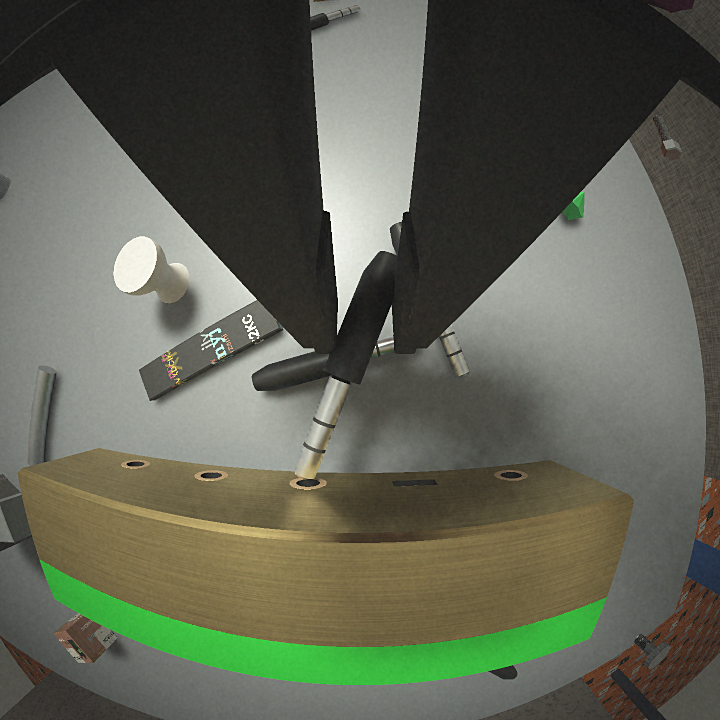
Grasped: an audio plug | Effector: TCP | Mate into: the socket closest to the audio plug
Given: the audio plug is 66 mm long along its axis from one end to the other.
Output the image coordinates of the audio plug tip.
(303, 476)
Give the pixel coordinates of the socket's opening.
(308, 483)
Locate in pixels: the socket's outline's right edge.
(320, 482)
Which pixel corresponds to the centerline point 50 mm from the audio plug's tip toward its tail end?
(369, 308)
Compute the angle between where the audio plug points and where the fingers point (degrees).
67°
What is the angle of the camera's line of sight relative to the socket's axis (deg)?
71°
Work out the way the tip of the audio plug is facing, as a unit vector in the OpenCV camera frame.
[-0.37, 0.93, -0.02]
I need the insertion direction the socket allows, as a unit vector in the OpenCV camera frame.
[0.00, 1.00, -0.04]
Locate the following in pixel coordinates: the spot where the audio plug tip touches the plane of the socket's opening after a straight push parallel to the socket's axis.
(303, 485)
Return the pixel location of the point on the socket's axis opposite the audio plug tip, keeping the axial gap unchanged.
(307, 474)
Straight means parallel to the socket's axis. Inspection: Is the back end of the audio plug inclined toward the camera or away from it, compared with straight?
The back end is inclined 5° toward the camera.
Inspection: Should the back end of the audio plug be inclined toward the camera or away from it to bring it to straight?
The back end should be inclined 5° away from the camera.
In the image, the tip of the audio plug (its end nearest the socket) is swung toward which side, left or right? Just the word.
left
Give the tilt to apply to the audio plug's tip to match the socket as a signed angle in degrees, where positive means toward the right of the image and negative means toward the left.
+21°
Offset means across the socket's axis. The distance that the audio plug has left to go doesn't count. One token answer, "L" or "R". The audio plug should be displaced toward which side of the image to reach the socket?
R
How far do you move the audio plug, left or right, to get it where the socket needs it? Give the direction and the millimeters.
1.3 mm right
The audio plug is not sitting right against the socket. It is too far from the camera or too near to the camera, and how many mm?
Too near to the camera, by 1.9 mm.
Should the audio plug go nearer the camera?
No
